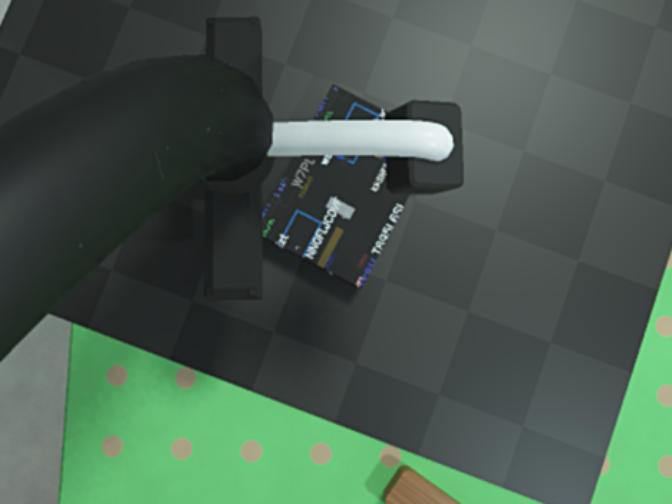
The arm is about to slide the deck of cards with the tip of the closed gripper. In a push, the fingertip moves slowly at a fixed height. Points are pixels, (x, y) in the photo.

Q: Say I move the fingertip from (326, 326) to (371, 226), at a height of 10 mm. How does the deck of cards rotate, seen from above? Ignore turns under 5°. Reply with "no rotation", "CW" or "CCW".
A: CCW

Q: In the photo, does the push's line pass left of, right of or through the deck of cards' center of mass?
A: Right of it

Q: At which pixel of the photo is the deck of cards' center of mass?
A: (346, 187)

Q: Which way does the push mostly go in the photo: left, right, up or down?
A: up
